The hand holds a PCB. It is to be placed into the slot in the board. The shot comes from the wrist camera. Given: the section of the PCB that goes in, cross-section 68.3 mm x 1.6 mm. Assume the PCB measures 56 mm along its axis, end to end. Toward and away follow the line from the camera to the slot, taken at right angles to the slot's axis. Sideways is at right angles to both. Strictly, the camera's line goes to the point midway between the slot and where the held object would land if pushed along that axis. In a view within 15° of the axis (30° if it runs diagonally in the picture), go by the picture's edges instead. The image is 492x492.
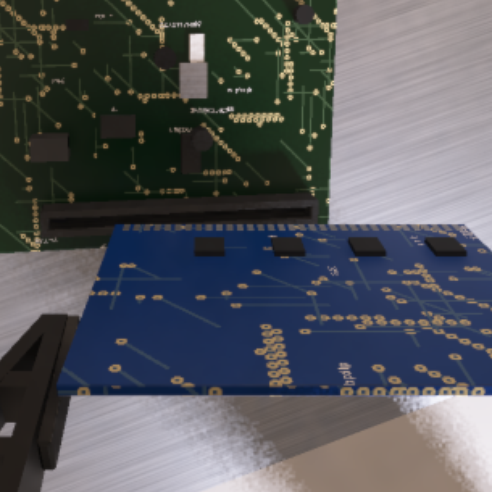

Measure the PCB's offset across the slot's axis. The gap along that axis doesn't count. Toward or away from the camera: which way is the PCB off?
Toward the camera
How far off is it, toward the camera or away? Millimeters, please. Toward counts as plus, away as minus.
+3.9 mm
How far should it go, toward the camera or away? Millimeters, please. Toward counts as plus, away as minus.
-3.9 mm
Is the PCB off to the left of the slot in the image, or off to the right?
It's off to the right.
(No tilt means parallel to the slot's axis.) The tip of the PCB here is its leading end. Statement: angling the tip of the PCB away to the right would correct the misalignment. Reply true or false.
false
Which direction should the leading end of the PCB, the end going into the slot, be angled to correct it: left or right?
left
